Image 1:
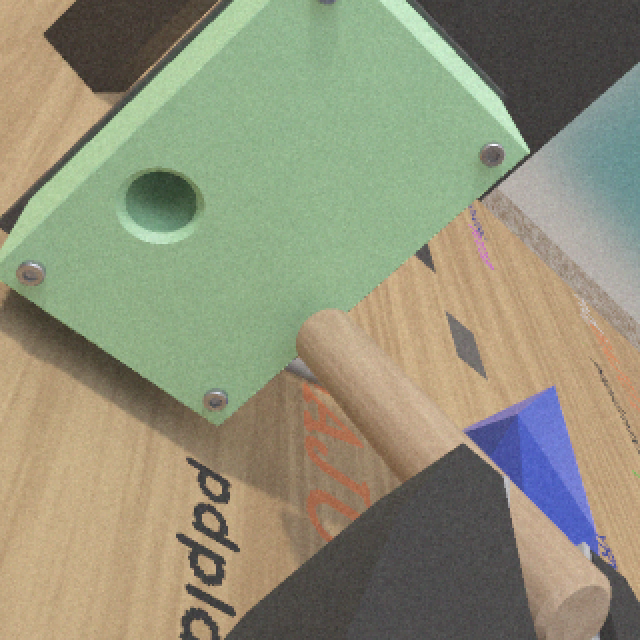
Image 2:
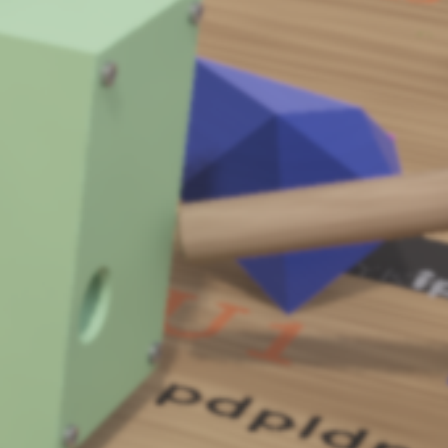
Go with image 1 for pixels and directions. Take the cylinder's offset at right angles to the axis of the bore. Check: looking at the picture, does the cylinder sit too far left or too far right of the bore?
Too far right
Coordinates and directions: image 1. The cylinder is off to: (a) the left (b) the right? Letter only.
b
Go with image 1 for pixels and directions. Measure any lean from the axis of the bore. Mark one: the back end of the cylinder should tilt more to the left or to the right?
left
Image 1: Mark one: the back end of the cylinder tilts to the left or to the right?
right
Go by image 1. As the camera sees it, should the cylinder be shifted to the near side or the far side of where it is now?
the near side
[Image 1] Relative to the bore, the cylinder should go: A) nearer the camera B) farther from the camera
A
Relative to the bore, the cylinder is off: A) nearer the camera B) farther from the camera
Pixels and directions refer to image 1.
B
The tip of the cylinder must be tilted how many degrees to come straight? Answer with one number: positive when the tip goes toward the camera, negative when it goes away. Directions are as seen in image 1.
+8.6°
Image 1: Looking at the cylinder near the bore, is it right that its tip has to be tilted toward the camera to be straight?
Yes
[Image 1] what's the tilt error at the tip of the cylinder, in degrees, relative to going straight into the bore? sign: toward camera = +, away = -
-8.6°
